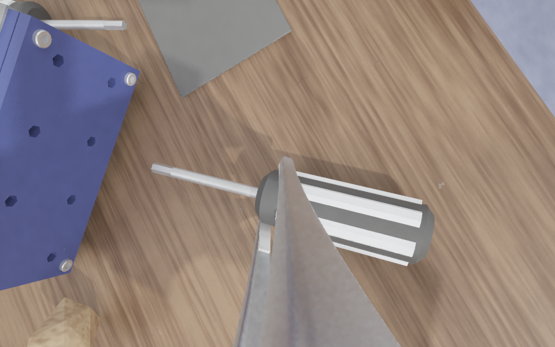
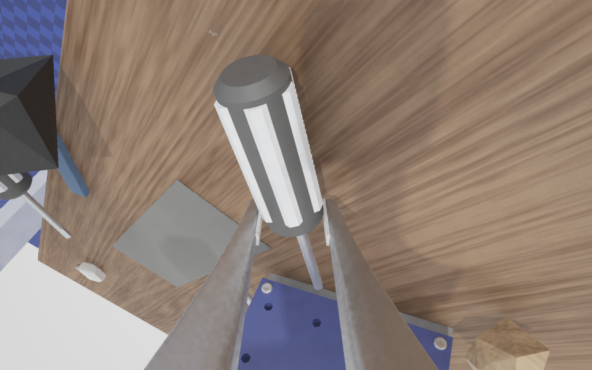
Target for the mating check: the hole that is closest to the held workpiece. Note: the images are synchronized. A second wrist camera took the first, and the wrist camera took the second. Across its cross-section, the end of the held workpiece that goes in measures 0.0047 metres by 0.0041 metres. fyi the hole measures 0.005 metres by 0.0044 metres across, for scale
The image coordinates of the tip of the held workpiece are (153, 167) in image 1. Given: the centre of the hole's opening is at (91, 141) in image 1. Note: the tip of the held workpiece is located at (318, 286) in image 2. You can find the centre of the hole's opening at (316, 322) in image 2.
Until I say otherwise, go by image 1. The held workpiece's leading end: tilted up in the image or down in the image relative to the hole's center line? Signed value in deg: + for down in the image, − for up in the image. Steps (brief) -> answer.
Leading end at (153, 167)
50 mm back along its center line: (259, 193)
If it were straight, that would be at (254, 209)
The difference has a component of 16.3 px up in the image
At about 2.47 px/mm, that's 16.3 / 2.47 = 6.6 mm
Its back end leans asin(6.6 / 50) = 8° that way, so its leading end points down in the image
Answer: 8
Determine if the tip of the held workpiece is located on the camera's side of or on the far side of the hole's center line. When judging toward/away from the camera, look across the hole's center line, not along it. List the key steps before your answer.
Image 1: leading end at (153, 167), hole at (91, 141)
Image 2: leading end at (318, 286), hole at (316, 322)
Let g be the gap along the axis, d the offset away from image 1's camera, and s the offset downward in image 1
s ≈ -0.3 mm
In image 1 it looks 26.7 mm out along the axis: 0.75 g + 0.66 d = 26.7
In image 2 it looks 3.3 mm across the axis (right is positive): 0.59 d + 0.81 s = 3.3
Solving: g = 30.3 mm, d = 6.0 mm
Answer: far side
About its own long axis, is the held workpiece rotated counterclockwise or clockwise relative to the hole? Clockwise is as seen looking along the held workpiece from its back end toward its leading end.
counterclockwise
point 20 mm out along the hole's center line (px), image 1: (127, 156)
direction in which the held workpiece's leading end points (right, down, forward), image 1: [-0.94, -0.22, 0.25]
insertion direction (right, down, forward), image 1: [-0.90, -0.35, 0.26]
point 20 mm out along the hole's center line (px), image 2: (314, 306)
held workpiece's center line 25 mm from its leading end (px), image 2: (309, 256)
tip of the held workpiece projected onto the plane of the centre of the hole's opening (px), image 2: (321, 312)
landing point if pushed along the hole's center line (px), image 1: (100, 144)
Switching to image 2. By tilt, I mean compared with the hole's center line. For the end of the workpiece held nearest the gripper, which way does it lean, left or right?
left
